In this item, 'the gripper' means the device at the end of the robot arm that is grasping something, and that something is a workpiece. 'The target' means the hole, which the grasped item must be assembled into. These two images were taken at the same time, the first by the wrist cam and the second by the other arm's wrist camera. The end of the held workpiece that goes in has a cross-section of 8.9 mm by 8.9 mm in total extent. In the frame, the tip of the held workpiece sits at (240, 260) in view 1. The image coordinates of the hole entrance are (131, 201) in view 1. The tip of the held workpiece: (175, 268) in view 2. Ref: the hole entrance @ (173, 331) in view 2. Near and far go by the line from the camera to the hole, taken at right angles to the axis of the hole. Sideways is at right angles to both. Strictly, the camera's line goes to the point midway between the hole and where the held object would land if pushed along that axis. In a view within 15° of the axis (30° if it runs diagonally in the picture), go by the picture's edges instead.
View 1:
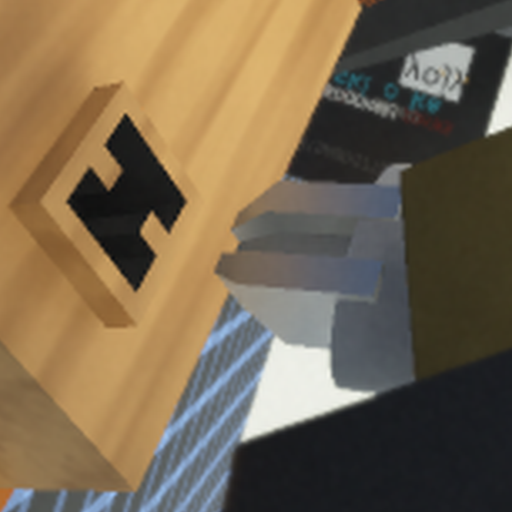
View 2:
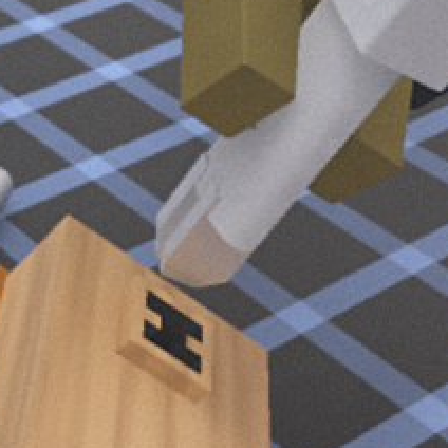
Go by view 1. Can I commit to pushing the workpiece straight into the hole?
Not yet. Tilt the workpiece's back end 8.8° up in the image and 2.8° closer to the camera, pivoting on its tip. Twist it 10.4° clockwise, as seen from its back end. Move the workpiece 6 mm up in the image and 3 mm closer to the camera. Then slide it straight in.
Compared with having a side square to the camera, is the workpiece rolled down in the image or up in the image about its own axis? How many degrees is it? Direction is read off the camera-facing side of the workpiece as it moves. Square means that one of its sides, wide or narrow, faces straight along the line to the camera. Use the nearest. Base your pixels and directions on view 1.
up, 29.4°
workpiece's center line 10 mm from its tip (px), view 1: (357, 269)
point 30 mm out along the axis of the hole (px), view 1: (487, 150)
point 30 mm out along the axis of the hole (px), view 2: (347, 189)
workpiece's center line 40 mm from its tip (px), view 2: (384, 5)
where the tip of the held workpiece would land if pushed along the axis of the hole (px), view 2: (137, 301)
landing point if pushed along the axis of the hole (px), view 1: (164, 267)
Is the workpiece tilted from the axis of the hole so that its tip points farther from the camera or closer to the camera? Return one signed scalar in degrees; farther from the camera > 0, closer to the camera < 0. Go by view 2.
0.4
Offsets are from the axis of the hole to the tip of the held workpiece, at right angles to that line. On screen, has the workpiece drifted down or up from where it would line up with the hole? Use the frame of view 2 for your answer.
Up
